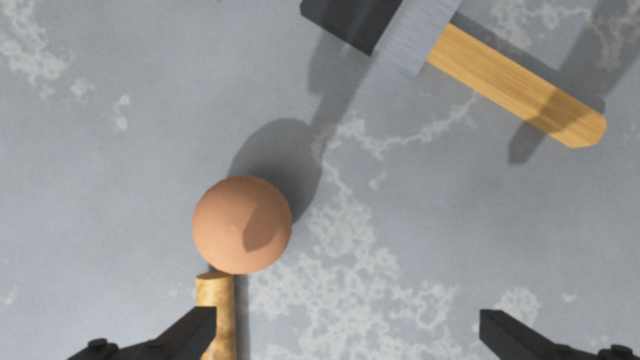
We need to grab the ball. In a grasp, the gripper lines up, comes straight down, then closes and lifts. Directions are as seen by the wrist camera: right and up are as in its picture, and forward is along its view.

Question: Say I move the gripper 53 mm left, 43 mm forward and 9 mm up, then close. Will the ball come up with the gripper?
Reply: No.

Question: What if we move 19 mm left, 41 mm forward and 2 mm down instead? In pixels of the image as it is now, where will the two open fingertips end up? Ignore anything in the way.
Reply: [200, 293] and [402, 296]
